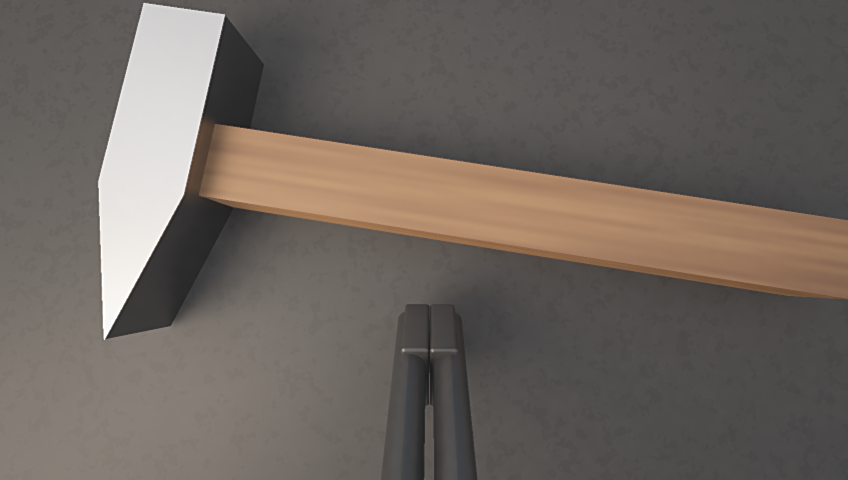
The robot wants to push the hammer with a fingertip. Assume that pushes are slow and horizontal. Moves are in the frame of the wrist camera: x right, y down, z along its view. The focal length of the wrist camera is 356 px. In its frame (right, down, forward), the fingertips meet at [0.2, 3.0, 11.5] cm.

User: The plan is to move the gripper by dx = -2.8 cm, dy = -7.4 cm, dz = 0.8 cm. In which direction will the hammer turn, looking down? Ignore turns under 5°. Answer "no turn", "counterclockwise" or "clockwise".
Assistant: counterclockwise
